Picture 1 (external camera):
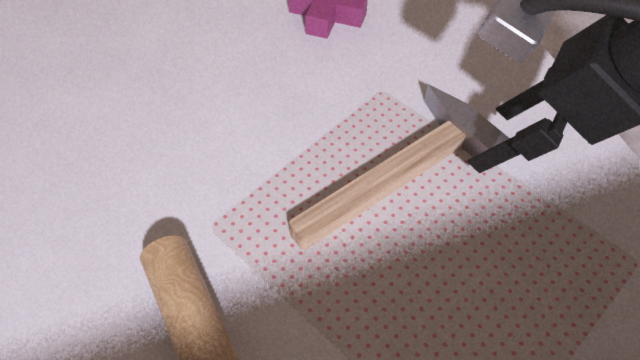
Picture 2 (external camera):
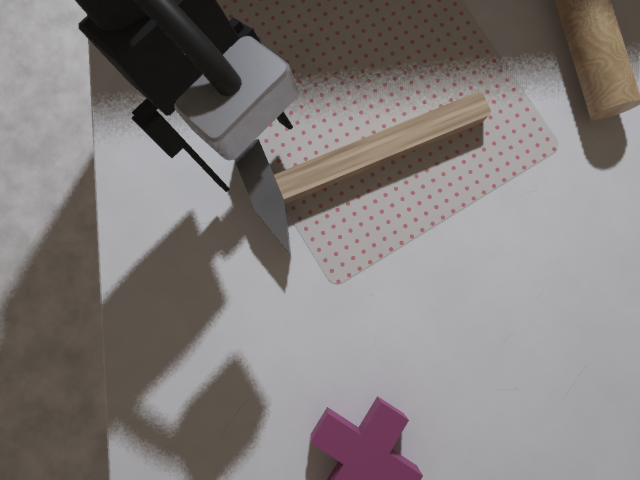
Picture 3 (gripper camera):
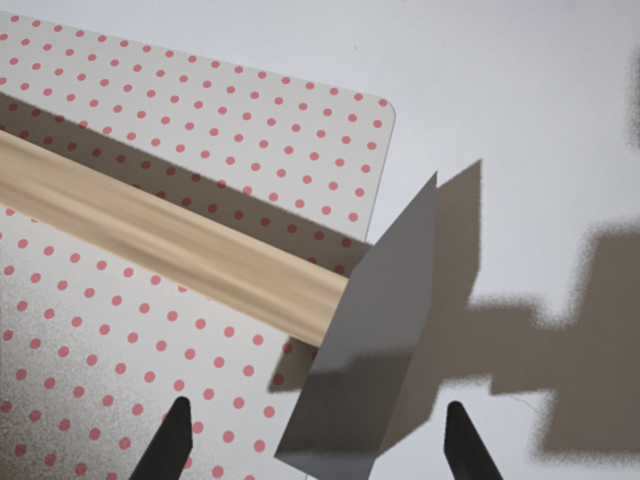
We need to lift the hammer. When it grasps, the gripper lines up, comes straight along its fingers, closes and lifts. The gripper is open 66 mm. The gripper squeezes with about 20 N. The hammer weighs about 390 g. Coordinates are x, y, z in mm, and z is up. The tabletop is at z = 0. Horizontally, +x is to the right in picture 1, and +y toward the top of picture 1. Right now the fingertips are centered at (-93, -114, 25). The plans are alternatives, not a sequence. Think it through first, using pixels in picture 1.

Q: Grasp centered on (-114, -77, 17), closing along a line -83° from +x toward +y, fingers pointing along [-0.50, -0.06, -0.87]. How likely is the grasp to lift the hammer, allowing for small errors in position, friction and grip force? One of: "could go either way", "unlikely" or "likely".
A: Open fingertips: (448, 88) and (466, 140)
Their height above the table: 17 mm
Way in: a finger hits the hammer at (482, 136).
Answer: unlikely

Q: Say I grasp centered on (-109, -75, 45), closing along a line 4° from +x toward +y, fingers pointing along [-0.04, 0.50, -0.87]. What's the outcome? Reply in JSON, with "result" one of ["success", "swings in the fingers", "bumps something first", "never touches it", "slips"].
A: Open fingertips: (432, 92) and (504, 89)
Their height above the table: 45 mm
Way in: clear.
Between the pads: nothing. They close 20 mm short of it.
Answer: {"result": "never touches it"}

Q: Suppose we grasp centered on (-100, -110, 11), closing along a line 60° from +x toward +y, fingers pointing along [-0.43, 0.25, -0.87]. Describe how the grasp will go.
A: Open fingertips: (462, 170) and (489, 122)
Their height above the table: 11 mm
Way in: clear.
The fingers overlap it by 20 mm from their tips.
Width at the pads: 34 mm
Once gripped, the pads press on it head-on.
Weight: about 390 g
Center of mass: (458, 133)
The pads can hold that.
Answer: It's held firmly, and lifts cleanly.

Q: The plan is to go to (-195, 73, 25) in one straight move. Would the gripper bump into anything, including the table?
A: Path of the gripper's tip: (488, 139) to (364, 4)
Height above the table: 25 mm to 25 mm
Nothing is in the way.
Answer: No.

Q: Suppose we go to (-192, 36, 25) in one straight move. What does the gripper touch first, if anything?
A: Path of the gripper's tip: (488, 139) to (368, 26)
Height above the table: 25 mm to 25 mm
Nothing is in the way.
Answer: Nothing
